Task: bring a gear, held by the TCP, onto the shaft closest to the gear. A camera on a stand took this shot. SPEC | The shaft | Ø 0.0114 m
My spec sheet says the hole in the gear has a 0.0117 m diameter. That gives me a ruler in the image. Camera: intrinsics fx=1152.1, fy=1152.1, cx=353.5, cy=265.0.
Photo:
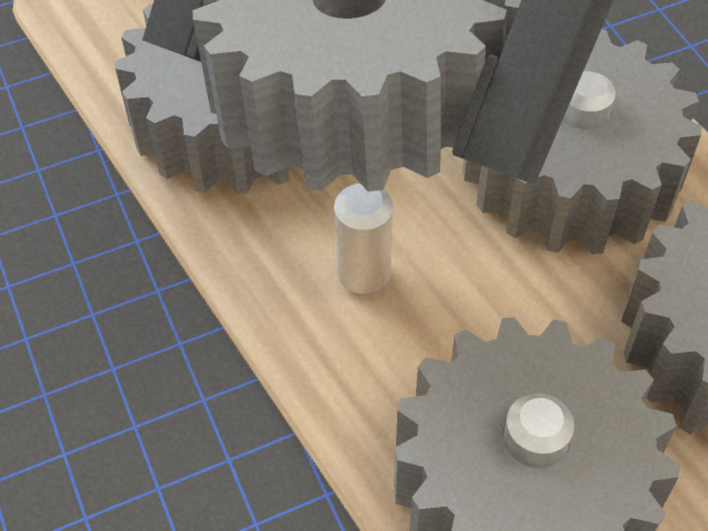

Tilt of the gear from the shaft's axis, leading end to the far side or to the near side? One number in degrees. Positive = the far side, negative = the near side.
-8
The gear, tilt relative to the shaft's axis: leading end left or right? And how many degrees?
3 deg right
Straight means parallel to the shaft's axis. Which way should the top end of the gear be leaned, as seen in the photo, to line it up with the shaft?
Right
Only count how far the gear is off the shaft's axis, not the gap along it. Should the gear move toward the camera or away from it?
away
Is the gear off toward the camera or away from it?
toward
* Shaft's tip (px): (363, 199)
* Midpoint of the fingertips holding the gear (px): (327, 108)
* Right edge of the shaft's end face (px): (382, 199)
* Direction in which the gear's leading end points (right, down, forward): [0.05, 0.67, 0.74]
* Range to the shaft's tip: 22.1 cm
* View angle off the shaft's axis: 38 deg
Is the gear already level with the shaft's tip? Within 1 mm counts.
No
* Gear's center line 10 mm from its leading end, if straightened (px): (355, 47)
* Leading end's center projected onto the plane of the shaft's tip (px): (357, 205)
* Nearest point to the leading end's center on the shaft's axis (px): (363, 84)
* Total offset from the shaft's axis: 1.9 mm
